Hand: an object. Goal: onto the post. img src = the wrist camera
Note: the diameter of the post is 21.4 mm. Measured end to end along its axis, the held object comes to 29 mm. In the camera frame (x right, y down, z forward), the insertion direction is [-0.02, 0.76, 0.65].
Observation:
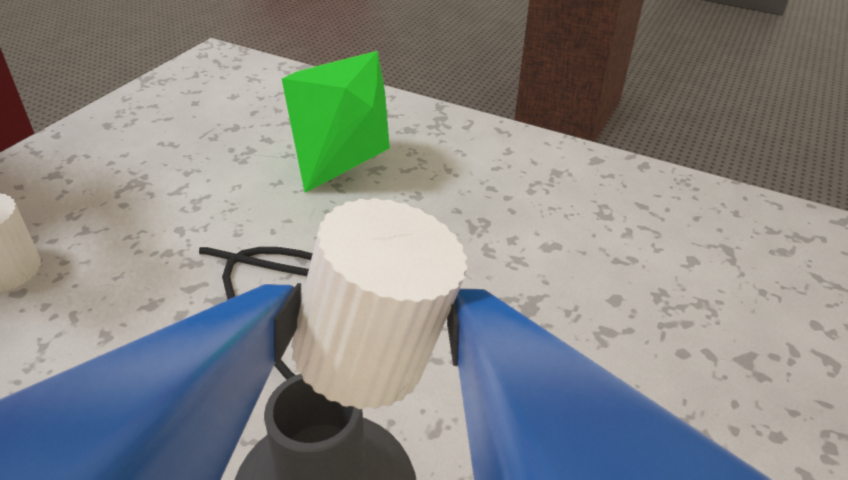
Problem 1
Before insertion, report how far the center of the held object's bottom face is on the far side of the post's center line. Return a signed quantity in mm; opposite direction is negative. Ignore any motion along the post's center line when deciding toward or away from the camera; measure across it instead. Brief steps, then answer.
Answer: Bottom at (358, 353), post at (313, 408)
Gap along the axis ≈ 19.3 mm
Pushed straight on, it lands at (361, 411)
Its miss has a component of 9.0 px towards the camera
Scale that way ≈ 3.77 px/mm
Offset = 9.0 / 3.77 = 2.4 mm
=> -2.4
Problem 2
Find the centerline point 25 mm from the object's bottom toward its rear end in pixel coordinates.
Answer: (388, 262)
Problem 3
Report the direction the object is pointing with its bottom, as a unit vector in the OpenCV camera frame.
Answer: [-0.27, 0.75, 0.60]
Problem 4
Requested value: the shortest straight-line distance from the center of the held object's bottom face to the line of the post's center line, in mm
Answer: 10.7 mm
